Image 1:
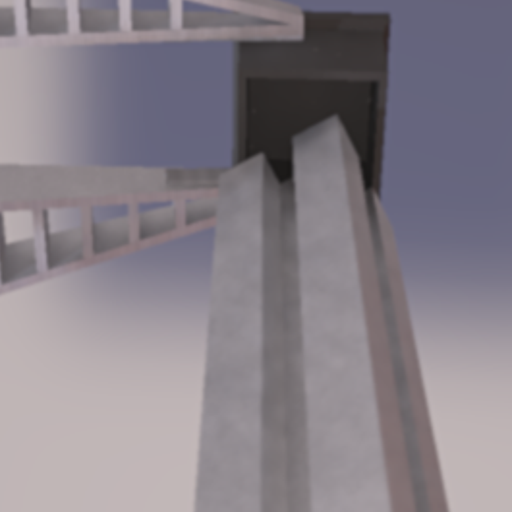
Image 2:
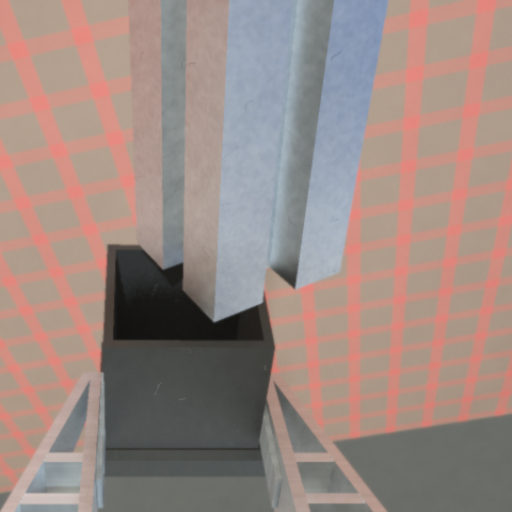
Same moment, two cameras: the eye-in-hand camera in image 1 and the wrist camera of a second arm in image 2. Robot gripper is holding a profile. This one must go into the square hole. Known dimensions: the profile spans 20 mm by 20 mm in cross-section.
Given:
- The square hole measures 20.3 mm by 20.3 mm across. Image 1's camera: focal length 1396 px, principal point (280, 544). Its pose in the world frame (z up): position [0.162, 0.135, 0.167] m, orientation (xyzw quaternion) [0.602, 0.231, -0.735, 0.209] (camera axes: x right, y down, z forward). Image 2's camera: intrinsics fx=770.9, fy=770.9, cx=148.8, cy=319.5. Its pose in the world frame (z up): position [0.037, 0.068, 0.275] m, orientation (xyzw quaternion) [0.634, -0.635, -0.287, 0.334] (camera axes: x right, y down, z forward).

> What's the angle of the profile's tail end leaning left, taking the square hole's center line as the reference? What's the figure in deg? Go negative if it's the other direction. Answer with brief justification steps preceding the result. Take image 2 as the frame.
Tip at (235, 256)
30 mm back along its center line: (249, 40)
If it were straight, that would be at (259, 41)
The difference has a component of 9.8 px left
At about 8.97 px/mm, that's 9.8 / 8.97 = 1.1 mm
Its tail end leans asin(1.1 / 30) = 2° that way, so its tip points right
Answer: 2
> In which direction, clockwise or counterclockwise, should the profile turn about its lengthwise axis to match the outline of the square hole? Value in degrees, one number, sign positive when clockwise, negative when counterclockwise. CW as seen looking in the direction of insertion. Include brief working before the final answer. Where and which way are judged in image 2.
Across its tip, its midline runs from (172, 279) to (293, 235)
Matched to the square hole, that would run from (162, 258) to (307, 255)
So it's rolled about 29° counterclockwise
Answer: 29
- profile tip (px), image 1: (307, 201)
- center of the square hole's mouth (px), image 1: (310, 144)
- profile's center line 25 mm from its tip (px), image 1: (311, 265)
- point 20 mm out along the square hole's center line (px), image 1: (312, 194)
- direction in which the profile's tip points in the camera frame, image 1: [-0.01, -0.56, 0.83]
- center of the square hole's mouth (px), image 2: (185, 292)
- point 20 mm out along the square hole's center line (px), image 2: (192, 170)
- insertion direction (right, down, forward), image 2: [-0.02, 0.75, 0.66]
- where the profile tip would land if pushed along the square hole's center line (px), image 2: (231, 294)
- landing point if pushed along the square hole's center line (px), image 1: (306, 184)
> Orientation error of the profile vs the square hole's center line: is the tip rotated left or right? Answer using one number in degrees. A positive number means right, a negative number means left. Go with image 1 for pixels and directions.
-1
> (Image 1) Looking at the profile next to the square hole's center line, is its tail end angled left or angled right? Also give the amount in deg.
1° right
